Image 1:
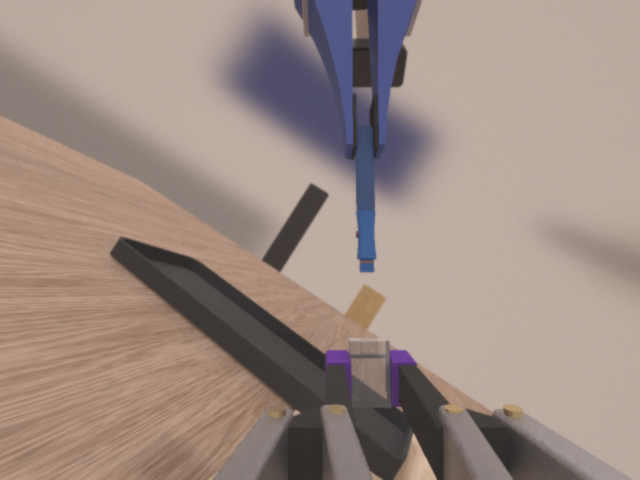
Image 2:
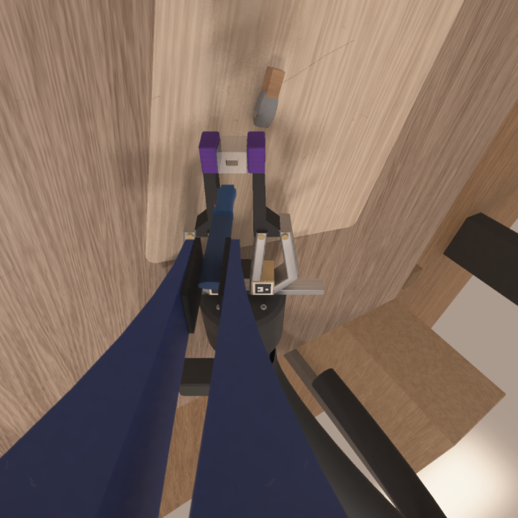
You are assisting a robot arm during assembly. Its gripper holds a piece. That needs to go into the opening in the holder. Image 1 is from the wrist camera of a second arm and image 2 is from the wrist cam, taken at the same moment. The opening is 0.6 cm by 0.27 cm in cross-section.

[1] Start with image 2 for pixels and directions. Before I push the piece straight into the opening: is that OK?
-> Yes. It's lined up and straight, so slide it straight in.
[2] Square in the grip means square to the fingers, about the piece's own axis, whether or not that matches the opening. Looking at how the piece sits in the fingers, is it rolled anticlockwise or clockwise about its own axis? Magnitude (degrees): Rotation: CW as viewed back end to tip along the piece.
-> 0°
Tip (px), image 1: (367, 272)
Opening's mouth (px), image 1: (368, 339)
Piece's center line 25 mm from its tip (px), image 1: (365, 212)
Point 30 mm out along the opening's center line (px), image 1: (366, 263)
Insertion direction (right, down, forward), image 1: [0.00, 0.99, -0.17]
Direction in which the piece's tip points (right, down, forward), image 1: [0.00, 0.99, -0.17]
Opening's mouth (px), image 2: (231, 163)
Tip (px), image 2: (227, 187)
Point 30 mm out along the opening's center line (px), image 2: (227, 190)
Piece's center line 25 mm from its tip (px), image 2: (222, 216)
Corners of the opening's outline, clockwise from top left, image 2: (225, 160), (237, 160), (238, 165), (225, 165)
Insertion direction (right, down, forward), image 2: [0.00, -0.62, 0.78]
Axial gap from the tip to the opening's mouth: 26.6 mm
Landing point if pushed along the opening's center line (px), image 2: (231, 163)
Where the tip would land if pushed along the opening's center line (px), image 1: (368, 339)
